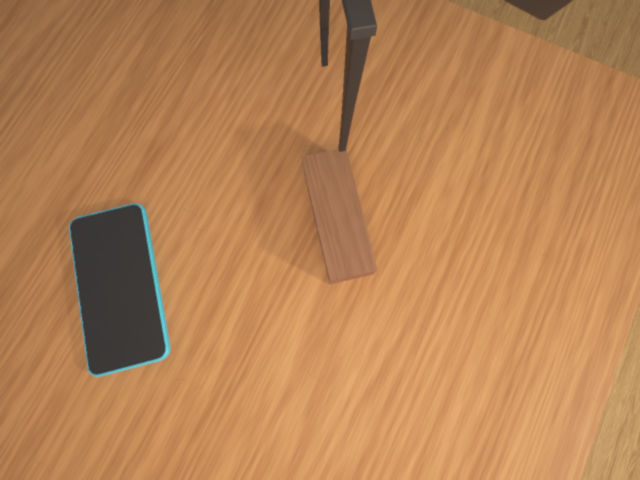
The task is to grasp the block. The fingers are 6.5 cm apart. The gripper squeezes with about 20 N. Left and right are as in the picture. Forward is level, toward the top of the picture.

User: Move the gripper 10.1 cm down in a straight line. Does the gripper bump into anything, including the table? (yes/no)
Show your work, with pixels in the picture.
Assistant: Path of the gripper's tip: (333, 106) to (330, 162)
Height above the table: 12.4 cm to 2.3 cm
After 9.1 cm, a finger hits the block at (339, 190).
Answer: yes
